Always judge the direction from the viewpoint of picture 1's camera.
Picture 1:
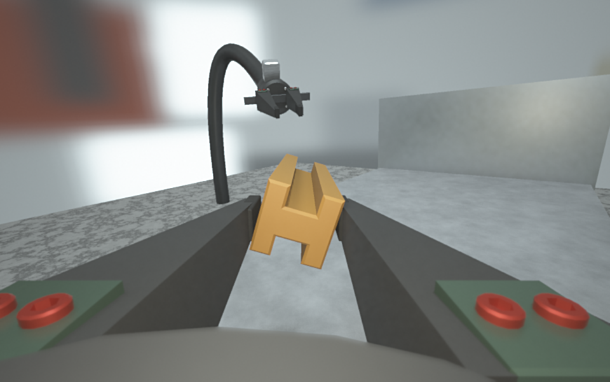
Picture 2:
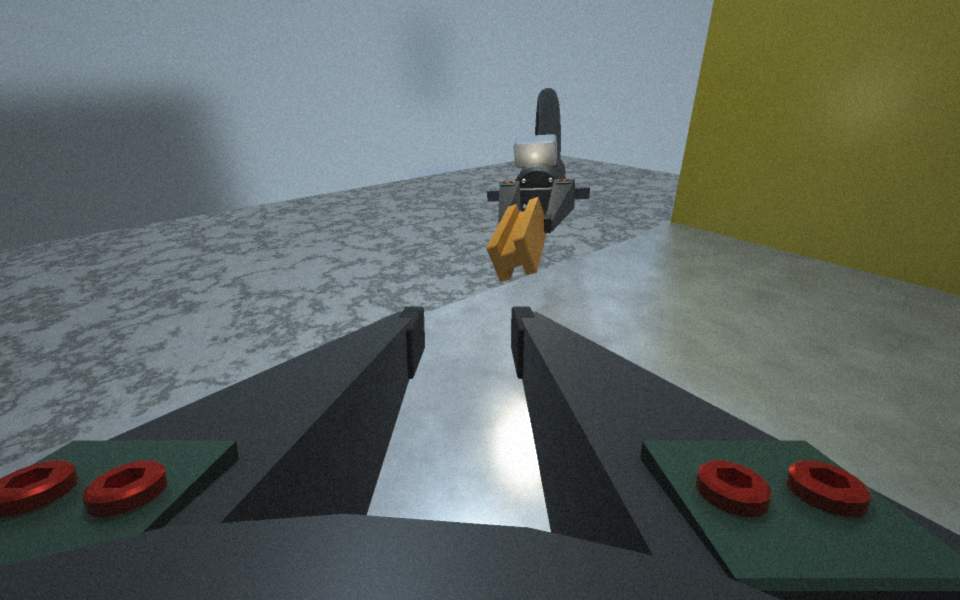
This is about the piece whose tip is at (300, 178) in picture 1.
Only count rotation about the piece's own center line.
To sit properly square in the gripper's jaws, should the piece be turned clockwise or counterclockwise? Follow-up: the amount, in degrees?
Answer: 17° counterclockwise
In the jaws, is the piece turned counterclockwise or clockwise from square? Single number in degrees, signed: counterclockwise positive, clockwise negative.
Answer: -17
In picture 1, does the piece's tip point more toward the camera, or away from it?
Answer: away
